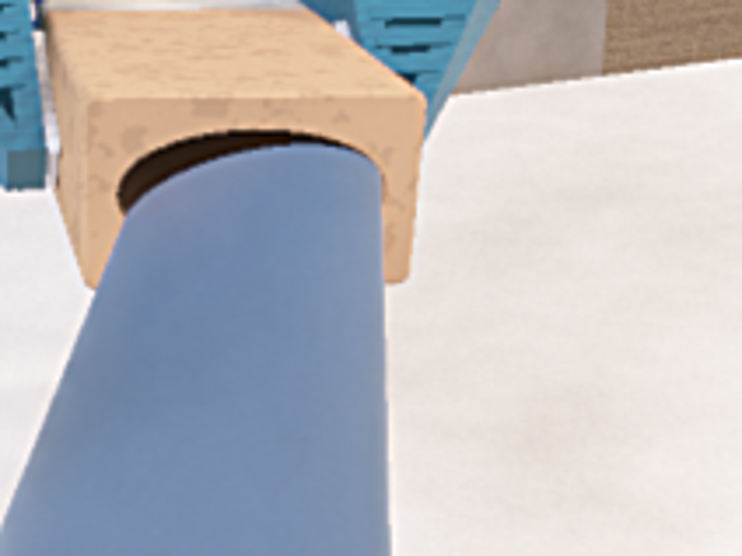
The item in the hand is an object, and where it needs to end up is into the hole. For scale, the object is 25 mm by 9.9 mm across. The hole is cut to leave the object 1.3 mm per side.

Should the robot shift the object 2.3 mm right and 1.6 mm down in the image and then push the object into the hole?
Not yet. Tilt the object's back end 13° right, pivoting on its tip. Twist it 15° clockwise, as seen from its back end. Then make that move, and slide it straight in.

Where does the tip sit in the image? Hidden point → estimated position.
[249, 203]

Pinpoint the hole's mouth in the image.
[252, 193]

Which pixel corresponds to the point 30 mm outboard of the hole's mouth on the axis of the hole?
[310, 273]

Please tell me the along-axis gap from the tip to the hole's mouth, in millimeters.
11.3

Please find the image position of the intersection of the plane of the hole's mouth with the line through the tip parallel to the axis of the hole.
[230, 176]

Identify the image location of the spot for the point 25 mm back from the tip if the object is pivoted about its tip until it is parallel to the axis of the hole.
[300, 274]
